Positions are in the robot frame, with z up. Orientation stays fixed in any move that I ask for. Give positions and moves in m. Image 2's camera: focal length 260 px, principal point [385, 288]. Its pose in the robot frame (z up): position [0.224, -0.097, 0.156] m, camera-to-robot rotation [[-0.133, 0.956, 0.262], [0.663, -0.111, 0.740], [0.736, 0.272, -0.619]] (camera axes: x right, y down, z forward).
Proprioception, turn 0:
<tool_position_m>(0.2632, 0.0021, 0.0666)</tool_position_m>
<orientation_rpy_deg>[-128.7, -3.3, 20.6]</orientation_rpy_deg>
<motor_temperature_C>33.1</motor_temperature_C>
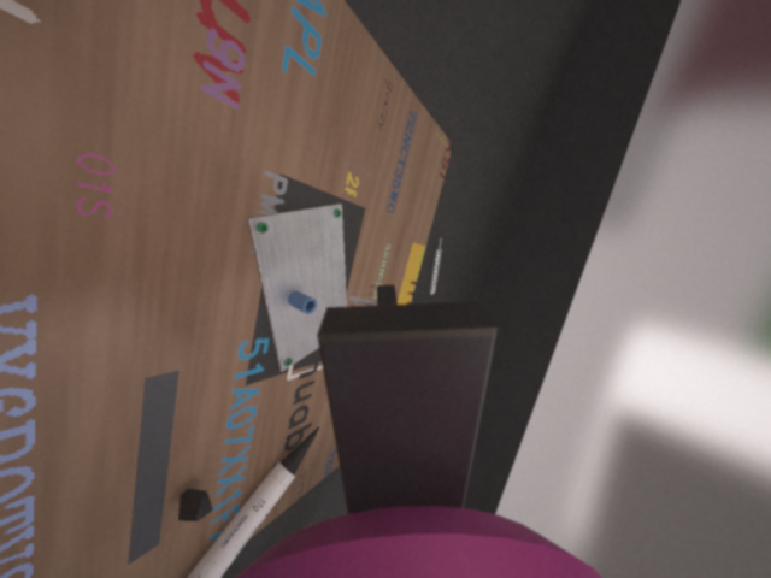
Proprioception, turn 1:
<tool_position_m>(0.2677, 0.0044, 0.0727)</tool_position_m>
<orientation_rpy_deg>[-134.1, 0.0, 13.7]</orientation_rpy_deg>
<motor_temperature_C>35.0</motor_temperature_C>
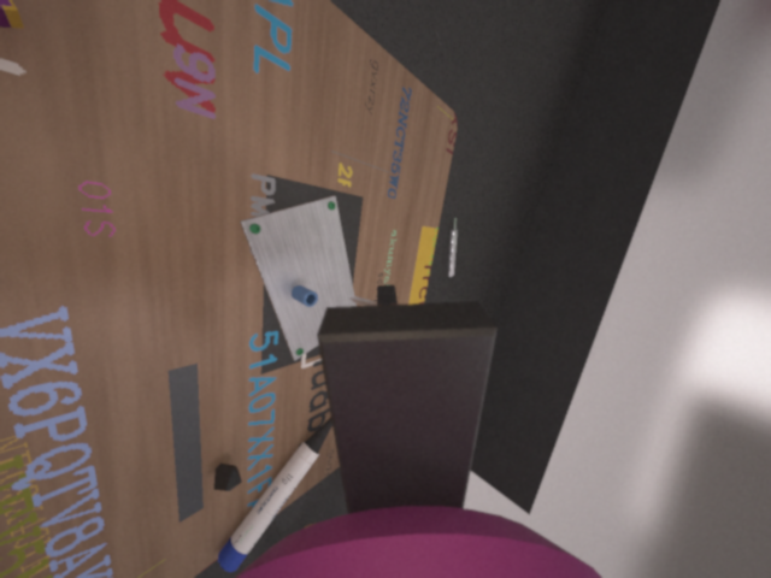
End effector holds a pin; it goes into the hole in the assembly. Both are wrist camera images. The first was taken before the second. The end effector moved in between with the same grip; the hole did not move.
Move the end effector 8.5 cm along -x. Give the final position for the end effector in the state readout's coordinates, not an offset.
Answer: (0.1827, 0.0044, 0.0727)
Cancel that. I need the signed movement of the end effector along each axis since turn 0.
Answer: (0.0045, 0.0023, 0.0061)
